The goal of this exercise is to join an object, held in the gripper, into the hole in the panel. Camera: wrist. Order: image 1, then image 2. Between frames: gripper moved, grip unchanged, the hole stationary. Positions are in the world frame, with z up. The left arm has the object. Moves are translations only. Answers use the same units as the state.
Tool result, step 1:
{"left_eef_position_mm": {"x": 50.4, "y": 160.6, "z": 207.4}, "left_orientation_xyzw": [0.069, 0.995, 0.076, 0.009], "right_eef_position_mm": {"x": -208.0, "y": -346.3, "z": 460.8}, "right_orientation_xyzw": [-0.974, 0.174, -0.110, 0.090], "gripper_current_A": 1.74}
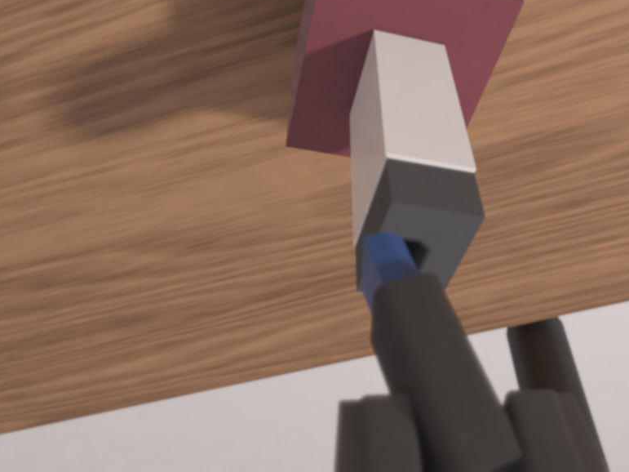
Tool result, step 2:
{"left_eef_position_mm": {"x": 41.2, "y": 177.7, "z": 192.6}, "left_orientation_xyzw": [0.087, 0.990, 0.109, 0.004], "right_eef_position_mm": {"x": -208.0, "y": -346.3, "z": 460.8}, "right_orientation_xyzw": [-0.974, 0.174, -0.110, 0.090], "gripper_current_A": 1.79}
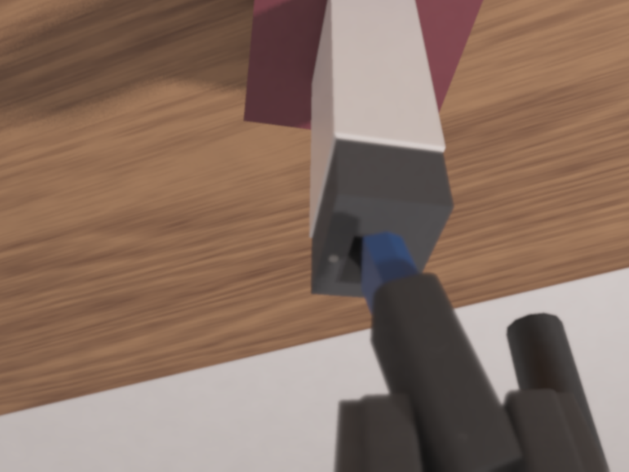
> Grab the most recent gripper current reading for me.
1.79 A

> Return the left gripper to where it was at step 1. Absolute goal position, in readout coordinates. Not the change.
{"x": 50.4, "y": 160.6, "z": 207.4}

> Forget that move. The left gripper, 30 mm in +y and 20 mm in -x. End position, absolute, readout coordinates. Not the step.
{"x": 21.2, "y": 207.7, "z": 192.6}

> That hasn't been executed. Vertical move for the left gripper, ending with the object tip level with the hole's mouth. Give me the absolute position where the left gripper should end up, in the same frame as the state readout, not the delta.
{"x": 41.2, "y": 177.7, "z": 183.9}
